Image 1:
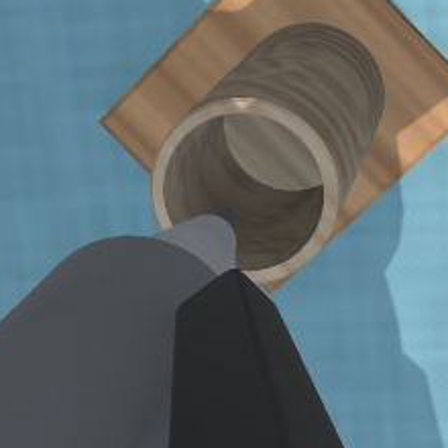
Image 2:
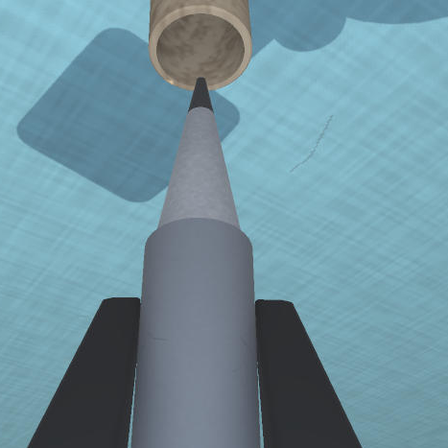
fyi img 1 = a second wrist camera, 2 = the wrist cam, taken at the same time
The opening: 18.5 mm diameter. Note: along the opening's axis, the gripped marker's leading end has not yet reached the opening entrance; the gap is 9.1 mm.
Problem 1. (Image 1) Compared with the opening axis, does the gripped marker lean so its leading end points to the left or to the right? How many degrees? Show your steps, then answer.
Leading end at [227, 214]
50 mm back along its center line: [116, 371]
If it were straight, that would be at [108, 385]
The difference has a component of 7.9 px to the right
At about 12.55 px/mm, that's 7.9 / 12.55 = 0.6 mm
Its tail end leans asin(0.6 / 50) = 1° that way, so its leading end points to the left
Final answer: left, 1°
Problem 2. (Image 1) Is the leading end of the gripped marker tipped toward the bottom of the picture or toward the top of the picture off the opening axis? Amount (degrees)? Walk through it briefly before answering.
Leading end at [227, 214]
50 mm back along its center line: [116, 371]
If it were straight, that would be at [108, 385]
The difference has a component of 14.3 px toward the top of the picture
At about 12.01 px/mm, that's 14.3 / 12.01 = 1.2 mm
Its tail end leans asin(1.2 / 50) = 1° that way, so its leading end points toward the bottom of the picture
Final answer: down, 1°
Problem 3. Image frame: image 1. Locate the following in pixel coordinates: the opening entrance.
[242, 193]
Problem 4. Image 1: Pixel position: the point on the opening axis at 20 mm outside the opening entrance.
[207, 243]
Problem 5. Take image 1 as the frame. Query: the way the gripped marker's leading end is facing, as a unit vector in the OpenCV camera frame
[0.22, -0.30, 0.93]
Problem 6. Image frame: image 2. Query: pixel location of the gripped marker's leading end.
[201, 80]
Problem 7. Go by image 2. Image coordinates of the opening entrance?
[200, 51]
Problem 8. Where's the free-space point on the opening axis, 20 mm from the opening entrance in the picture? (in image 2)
[202, 117]
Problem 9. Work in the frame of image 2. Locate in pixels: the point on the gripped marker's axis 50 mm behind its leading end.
[198, 286]
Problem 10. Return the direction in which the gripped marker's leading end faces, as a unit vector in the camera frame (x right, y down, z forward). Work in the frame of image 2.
[0.00, -0.82, 0.58]
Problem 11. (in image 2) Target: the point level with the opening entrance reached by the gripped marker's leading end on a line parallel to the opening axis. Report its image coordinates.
[200, 52]
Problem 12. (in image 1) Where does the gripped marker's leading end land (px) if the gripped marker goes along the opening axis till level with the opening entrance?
[242, 193]
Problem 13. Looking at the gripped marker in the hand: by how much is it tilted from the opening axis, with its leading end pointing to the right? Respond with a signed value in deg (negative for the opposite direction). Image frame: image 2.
1
